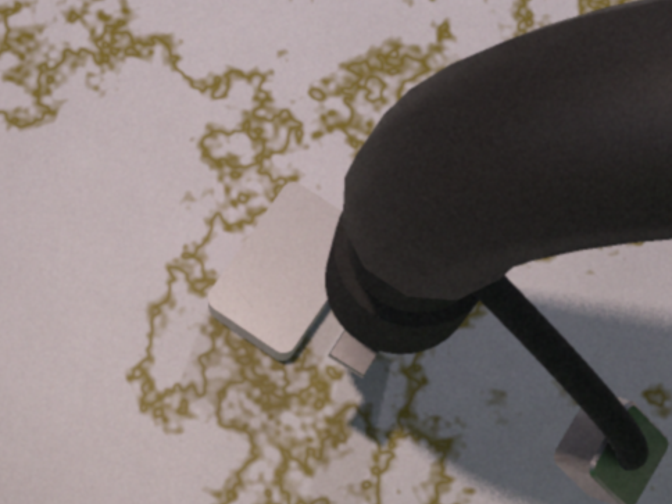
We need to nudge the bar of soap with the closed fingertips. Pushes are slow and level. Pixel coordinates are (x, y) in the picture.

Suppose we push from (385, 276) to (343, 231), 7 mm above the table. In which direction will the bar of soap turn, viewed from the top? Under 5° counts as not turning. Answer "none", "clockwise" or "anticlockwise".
anticlockwise
